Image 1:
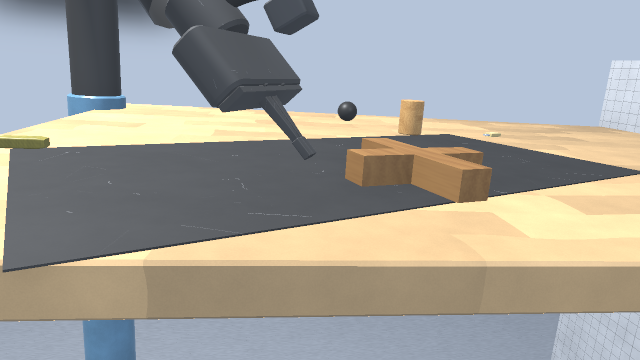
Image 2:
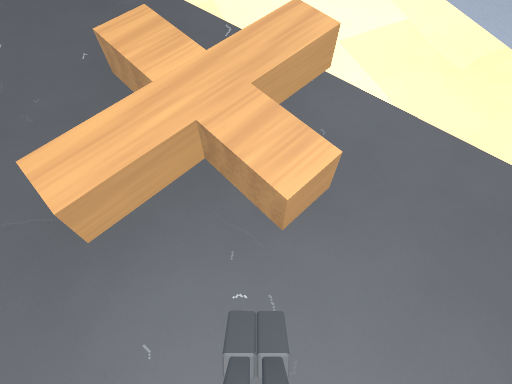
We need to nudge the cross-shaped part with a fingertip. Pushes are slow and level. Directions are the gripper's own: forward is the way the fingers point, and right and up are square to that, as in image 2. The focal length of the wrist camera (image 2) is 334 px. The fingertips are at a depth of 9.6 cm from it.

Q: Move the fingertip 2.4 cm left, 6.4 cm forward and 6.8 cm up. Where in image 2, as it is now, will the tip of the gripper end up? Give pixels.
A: [199, 89]

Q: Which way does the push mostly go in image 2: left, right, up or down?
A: up

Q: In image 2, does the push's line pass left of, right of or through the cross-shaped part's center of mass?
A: Through it

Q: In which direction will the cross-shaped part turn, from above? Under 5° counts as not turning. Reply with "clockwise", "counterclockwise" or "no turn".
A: no turn
